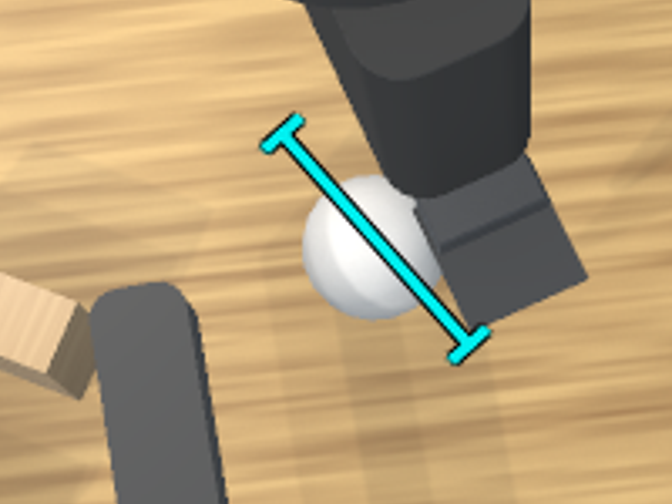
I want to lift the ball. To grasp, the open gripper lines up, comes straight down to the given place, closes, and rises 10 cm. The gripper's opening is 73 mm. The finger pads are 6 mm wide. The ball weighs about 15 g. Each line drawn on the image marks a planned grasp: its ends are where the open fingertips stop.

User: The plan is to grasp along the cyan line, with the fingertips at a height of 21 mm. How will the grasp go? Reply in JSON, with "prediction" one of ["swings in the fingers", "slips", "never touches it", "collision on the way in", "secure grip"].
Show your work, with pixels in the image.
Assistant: Open fingertips: [282, 133] and [469, 344]
Way in: clear.
The fingers overlap it by 15 mm from their tips.
Width at the pads: 34 mm
Once gripped, the pads press on it about 10° from head-on.
Weight: about 15 g
Center of mass: [374, 247], 1 mm horizontally from the middle of where it's gripped
The pads can hold that.
Answer: {"prediction": "secure grip"}
